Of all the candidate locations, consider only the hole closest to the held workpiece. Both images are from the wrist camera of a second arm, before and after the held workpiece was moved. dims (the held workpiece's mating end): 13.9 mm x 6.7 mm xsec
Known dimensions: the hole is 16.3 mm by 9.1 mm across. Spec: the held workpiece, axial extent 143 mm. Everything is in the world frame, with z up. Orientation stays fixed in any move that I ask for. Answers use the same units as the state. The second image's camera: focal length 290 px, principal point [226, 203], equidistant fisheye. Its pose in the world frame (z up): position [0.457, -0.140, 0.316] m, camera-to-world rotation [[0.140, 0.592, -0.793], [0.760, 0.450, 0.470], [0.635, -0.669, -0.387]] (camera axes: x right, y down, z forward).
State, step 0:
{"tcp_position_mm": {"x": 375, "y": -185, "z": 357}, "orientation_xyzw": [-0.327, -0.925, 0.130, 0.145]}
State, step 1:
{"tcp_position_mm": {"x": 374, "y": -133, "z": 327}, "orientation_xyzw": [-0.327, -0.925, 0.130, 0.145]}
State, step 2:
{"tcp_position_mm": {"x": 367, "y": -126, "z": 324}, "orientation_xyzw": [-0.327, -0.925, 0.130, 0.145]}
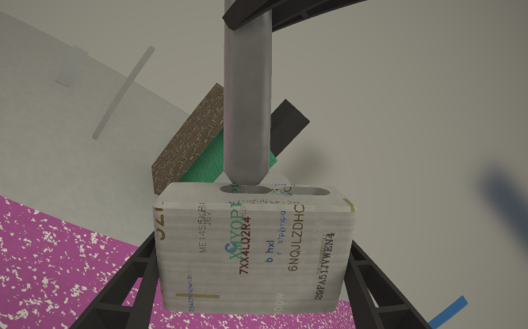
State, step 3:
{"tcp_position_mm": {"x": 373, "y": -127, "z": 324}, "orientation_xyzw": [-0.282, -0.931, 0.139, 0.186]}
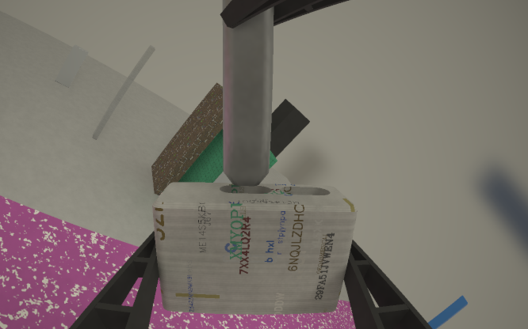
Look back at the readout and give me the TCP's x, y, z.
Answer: {"x": 373, "y": -127, "z": 324}
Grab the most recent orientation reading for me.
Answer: [-0.282, -0.931, 0.139, 0.186]
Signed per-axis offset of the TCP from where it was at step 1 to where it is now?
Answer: {"x": -1, "y": 6, "z": -3}
